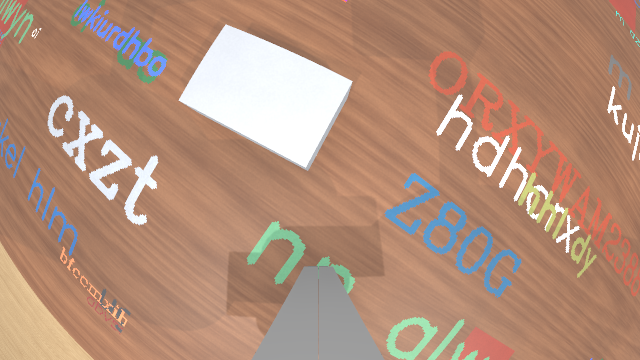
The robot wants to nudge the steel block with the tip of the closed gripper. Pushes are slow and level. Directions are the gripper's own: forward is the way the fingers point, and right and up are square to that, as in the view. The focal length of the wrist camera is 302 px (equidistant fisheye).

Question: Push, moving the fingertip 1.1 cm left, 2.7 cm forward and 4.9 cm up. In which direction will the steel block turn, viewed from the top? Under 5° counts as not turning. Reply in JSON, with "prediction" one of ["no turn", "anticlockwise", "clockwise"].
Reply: {"prediction": "anticlockwise"}

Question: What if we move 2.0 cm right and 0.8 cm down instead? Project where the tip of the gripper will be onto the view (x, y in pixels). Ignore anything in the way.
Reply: (367, 287)

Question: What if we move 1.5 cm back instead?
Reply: (317, 303)

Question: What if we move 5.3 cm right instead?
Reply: (445, 269)

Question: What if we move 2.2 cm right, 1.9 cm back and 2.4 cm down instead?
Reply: (371, 344)

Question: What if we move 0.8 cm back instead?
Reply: (318, 289)

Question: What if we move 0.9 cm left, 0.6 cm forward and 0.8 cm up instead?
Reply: (294, 249)
